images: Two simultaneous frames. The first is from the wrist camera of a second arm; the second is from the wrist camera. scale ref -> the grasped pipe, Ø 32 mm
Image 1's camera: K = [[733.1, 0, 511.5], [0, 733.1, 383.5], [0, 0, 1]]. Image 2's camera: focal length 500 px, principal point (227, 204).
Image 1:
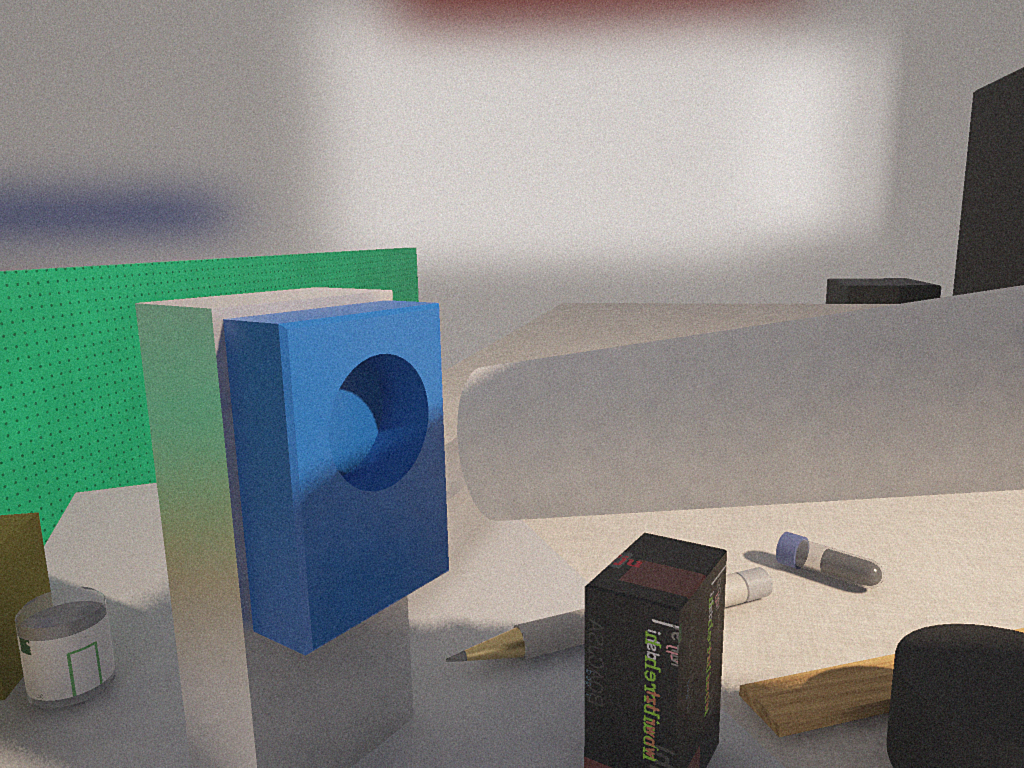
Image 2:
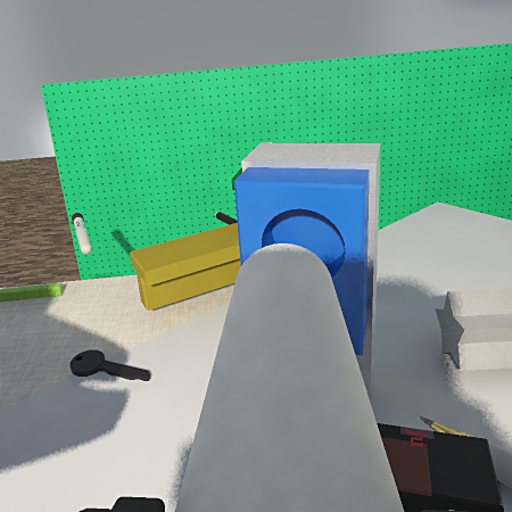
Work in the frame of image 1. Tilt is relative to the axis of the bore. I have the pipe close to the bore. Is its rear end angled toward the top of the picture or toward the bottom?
Top

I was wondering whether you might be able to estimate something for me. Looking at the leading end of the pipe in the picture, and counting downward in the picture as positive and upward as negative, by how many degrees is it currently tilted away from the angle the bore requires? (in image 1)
+15°

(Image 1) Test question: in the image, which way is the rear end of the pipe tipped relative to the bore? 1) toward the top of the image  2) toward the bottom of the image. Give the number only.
1

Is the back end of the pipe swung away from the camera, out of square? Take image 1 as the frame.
Yes

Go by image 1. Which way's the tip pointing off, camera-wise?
Toward the camera.

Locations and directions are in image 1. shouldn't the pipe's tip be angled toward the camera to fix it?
no
